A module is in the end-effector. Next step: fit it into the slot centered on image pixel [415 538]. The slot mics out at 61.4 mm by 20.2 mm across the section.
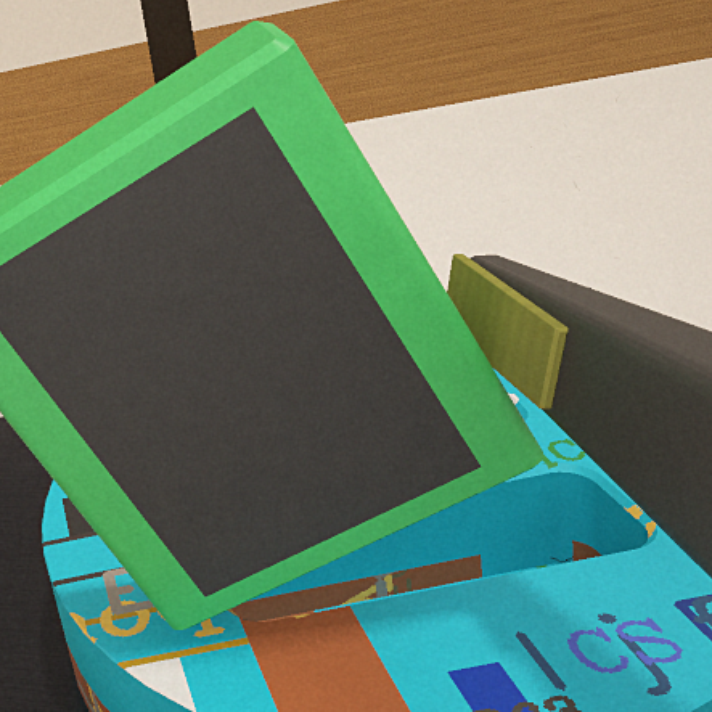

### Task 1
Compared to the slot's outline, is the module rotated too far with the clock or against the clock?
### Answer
with
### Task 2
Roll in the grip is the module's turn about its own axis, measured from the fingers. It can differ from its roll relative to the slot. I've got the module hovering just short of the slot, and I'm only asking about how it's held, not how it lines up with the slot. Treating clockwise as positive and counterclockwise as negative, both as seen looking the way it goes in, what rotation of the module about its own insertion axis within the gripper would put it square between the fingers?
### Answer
-6°
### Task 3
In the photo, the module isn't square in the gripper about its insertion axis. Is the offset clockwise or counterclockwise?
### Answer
Clockwise
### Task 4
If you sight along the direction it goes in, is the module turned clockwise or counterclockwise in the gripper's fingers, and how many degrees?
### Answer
Clockwise, 6 degrees
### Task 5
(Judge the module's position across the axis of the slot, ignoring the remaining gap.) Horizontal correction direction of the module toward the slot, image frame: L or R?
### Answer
R
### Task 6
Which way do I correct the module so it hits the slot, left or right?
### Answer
right
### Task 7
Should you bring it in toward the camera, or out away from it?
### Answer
Out away from it
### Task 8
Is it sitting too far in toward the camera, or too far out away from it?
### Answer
Too far in toward the camera
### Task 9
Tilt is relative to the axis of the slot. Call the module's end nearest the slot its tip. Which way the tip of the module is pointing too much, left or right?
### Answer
It points too much to the right.
